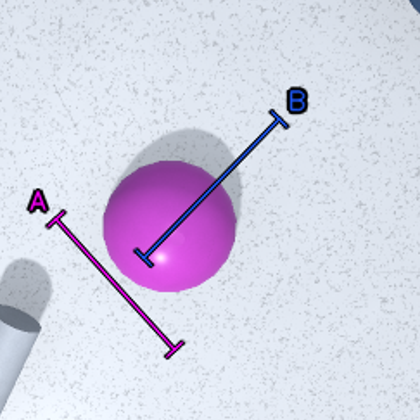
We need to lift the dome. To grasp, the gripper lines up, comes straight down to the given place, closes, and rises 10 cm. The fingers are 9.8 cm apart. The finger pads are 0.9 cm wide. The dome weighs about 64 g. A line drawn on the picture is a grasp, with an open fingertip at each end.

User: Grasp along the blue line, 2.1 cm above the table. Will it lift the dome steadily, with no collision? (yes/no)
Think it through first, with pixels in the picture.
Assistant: Open fingertips: (143, 257) and (279, 119)
Way in: a finger hits the dome at (147, 264).
Answer: no
